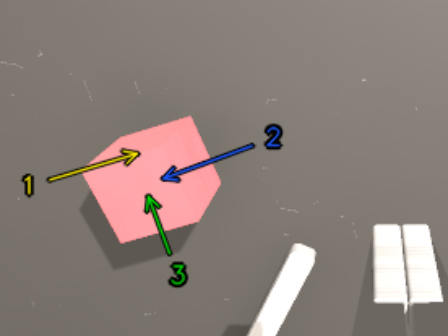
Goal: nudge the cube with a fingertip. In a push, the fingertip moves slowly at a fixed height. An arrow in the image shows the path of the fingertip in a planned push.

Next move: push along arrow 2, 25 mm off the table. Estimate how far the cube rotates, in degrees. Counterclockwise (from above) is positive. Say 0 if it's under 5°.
0
